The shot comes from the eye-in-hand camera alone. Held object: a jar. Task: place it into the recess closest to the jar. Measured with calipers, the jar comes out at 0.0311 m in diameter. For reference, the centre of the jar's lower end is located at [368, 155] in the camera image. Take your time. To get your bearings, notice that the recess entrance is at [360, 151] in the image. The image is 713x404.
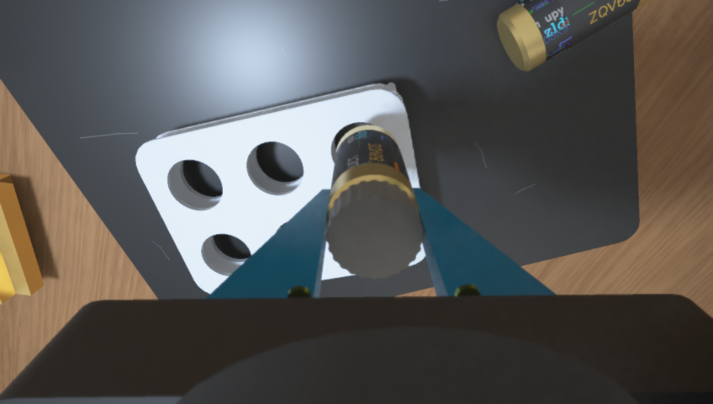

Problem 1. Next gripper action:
Tilt the jar's tail end 3° left, pivoting on its leading end. Move the jar 4.0 mm left and 4.7 mm farther from the camera. Then guide it straight in.
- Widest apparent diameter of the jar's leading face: 56 px
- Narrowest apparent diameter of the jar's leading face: 53 px
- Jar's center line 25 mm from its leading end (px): [369, 175]
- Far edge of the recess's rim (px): [357, 179]
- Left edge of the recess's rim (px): [330, 148]
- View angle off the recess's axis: 19°
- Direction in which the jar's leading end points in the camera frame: [0.00, -0.44, 0.90]
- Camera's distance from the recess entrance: 20.5 cm
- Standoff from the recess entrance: 18.6 mm
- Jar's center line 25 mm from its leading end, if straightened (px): [366, 174]
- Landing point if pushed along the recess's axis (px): [368, 143]
